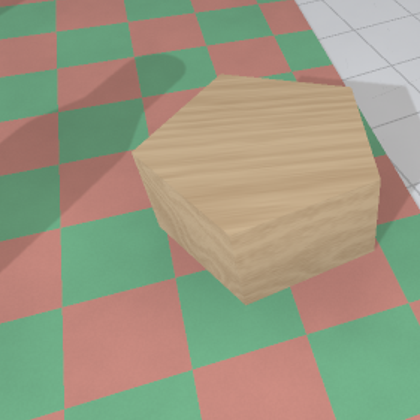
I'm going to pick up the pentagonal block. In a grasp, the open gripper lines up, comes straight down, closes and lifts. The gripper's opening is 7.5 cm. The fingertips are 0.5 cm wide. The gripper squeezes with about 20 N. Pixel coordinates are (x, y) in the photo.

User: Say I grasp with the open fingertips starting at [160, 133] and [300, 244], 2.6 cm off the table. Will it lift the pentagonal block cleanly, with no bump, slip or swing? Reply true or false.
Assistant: true
